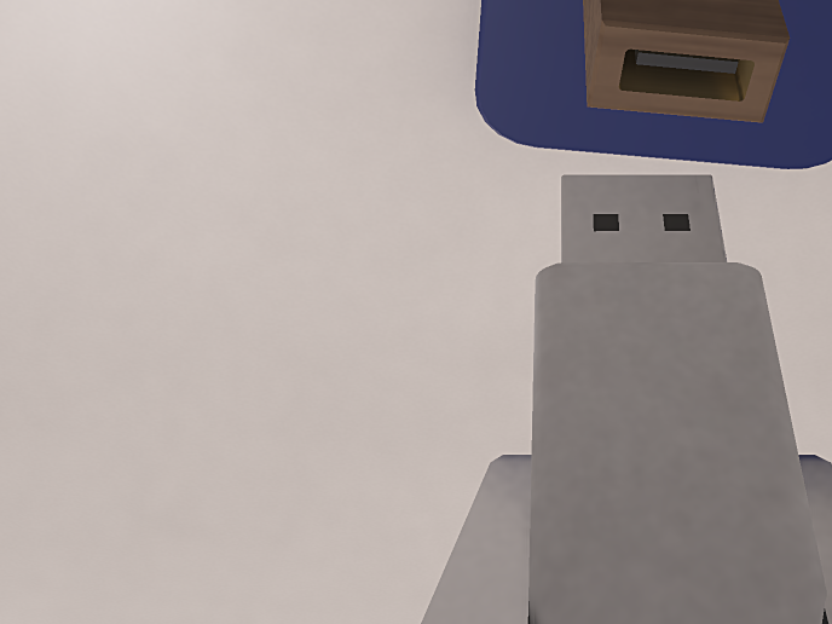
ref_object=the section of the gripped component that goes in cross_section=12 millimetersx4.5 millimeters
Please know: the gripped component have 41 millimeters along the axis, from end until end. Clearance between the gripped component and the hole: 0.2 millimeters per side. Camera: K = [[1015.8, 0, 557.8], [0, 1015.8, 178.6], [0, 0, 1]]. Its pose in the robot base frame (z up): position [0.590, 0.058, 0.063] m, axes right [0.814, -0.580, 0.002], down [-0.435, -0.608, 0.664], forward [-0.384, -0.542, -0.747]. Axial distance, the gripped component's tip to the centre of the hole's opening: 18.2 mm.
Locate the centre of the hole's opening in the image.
(686, 75)
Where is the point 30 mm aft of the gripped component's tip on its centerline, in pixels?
(665, 539)
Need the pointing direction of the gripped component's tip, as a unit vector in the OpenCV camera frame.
[0.00, -0.66, 0.75]
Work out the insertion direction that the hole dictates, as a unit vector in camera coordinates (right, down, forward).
[0.00, -0.66, 0.75]
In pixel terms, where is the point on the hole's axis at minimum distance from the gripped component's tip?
(707, 207)
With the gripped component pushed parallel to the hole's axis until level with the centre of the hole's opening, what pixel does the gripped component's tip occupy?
(624, 62)
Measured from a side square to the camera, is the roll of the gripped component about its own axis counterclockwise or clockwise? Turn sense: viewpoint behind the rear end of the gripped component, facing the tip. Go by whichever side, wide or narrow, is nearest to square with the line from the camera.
clockwise
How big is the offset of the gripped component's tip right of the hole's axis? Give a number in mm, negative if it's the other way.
-5.6
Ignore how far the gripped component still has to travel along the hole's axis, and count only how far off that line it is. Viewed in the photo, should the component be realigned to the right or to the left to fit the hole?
Right
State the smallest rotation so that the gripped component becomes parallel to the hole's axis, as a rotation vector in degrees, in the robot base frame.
[0, 0, 0]
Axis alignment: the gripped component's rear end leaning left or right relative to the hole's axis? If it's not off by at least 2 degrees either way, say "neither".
neither
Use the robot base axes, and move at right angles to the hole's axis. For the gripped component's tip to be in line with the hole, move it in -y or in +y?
-y
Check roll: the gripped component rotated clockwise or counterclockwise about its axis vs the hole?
counterclockwise
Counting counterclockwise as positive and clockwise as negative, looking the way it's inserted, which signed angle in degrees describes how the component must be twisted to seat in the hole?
-7°
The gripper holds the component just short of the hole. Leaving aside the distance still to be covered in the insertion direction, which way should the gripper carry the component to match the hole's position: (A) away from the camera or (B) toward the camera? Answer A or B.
A
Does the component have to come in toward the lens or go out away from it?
out
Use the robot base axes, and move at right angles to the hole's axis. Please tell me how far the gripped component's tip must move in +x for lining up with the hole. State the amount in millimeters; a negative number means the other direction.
4.0
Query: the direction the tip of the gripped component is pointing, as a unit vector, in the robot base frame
[0.00, 0.00, -1.00]
